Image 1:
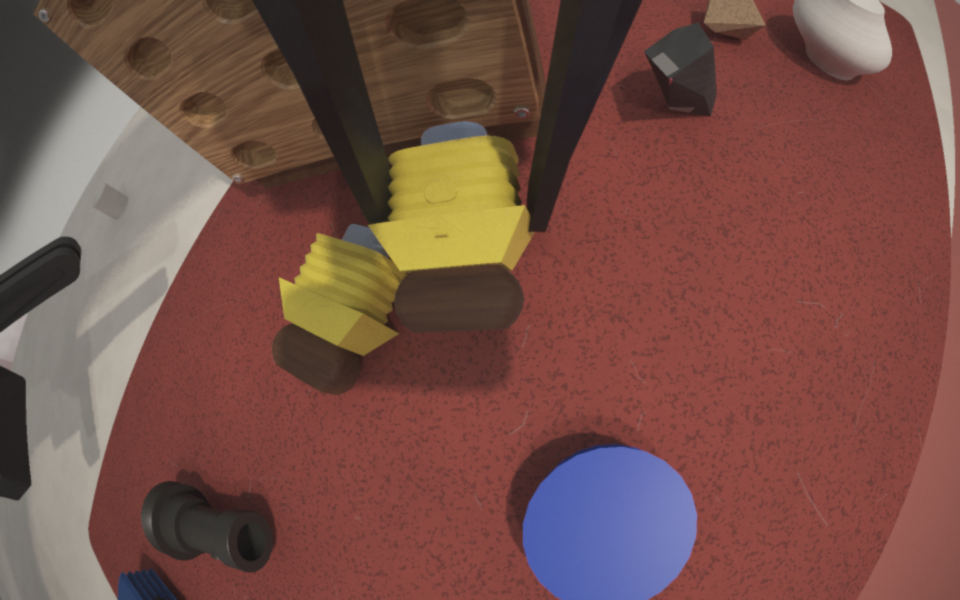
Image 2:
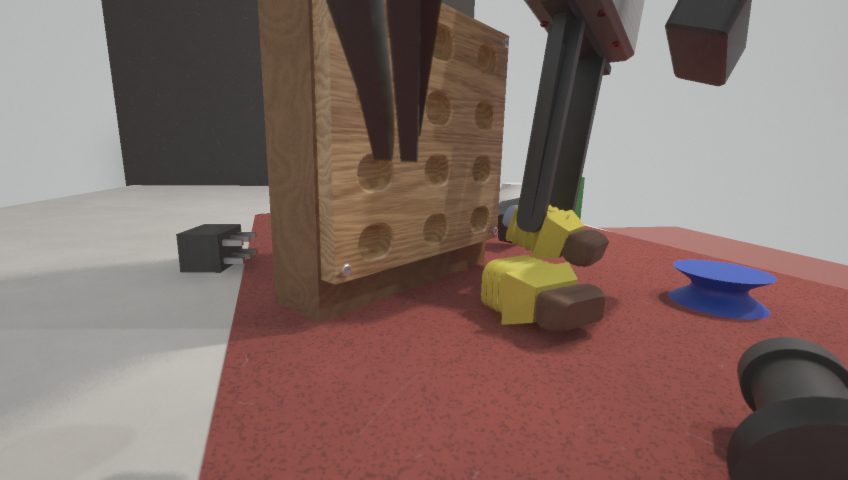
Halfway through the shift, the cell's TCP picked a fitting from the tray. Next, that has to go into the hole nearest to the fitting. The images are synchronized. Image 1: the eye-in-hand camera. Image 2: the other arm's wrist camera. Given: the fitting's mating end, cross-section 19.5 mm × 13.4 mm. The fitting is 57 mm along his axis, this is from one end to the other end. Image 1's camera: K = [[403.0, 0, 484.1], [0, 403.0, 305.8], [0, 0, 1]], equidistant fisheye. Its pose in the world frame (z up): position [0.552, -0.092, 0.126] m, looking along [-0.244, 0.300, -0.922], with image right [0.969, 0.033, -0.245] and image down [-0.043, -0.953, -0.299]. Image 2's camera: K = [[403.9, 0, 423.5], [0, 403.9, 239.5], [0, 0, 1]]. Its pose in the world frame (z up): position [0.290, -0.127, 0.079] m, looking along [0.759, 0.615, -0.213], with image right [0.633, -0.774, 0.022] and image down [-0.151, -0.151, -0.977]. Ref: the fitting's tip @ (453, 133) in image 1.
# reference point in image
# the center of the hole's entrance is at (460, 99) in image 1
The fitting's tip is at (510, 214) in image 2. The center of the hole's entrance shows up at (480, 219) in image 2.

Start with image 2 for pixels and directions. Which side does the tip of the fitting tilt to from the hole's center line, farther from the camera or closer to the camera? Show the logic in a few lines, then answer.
If it were straight, the fitting would be seen about 63° from end-on
It's seen about 67° from end-on
Its rear end leans 67 - 63 = 4° farther from the camera, so its tip points closer to the camera
So: closer

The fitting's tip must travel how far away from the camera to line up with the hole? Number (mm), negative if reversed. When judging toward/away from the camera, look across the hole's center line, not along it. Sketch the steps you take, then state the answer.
Image 2: tip at (510, 214), hole at (480, 219)
Image 1: tip at (453, 133), hole at (460, 99)
Let g be the gap along the axis, d the offset away from image 2's camera, and s the offset downward in image 2
s ≈ -5.7 mm
In image 2 it looks 18.2 mm out along the axis: 0.86 g + 0.51 d + 0.01 s = 18.2
In image 1 it looks -1.0 mm across the axis (right is positive): 0.98 d + 0.19 s = -1.0
Solving: g = 21.2 mm, d = 0.1 mm
So: -0.1

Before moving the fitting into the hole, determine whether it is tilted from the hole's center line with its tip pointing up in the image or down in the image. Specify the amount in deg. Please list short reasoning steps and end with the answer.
Tip at (510, 214)
50 mm back along its center line: (587, 247)
If it were straight, that would be at (592, 225)
The difference has a component of 23.4 px down in the image
At about 1.8 px/mm, that's 23.4 / 1.8 = 13.0 mm
Its rear end leans asin(13.0 / 50) = 15° that way, so its tip points up in the image
So: 15 degrees up

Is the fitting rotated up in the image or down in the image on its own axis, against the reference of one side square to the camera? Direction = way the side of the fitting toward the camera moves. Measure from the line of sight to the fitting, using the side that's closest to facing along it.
down

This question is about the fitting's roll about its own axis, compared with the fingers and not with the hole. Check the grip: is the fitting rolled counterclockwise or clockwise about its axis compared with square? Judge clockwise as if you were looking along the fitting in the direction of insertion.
counterclockwise

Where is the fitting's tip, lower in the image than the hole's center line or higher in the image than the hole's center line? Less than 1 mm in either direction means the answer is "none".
higher

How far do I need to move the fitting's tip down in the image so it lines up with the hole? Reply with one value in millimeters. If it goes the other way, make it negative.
5.7
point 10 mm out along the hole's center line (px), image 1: (458, 120)
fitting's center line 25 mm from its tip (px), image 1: (456, 213)
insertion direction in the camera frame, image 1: [0.03, -0.95, 0.30]
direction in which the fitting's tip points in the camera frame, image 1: [-0.04, -1.00, 0.05]
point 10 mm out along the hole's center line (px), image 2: (493, 221)
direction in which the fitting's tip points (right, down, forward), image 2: [-0.75, -0.40, 0.53]
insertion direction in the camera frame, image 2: [-0.77, -0.15, 0.62]
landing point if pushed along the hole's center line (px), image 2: (481, 211)
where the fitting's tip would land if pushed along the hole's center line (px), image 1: (458, 87)

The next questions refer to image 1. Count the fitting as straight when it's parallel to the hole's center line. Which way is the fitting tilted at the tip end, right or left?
Left

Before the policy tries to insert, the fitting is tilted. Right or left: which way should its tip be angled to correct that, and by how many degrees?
Right, 6 degrees

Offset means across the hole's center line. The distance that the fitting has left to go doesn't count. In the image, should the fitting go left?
No

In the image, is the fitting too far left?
Yes
